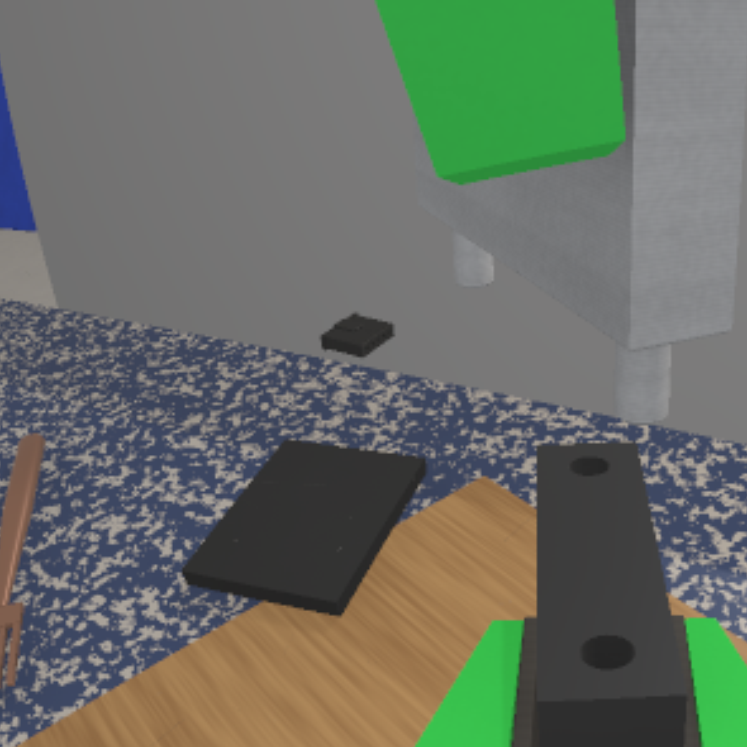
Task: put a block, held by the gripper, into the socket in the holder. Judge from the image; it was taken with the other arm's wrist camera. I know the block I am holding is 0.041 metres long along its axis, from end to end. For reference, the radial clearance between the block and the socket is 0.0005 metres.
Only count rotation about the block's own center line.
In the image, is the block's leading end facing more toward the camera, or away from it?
away
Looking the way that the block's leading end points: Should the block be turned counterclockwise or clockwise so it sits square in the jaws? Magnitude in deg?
clockwise, 25°
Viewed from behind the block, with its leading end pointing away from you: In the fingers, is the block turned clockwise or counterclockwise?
counterclockwise
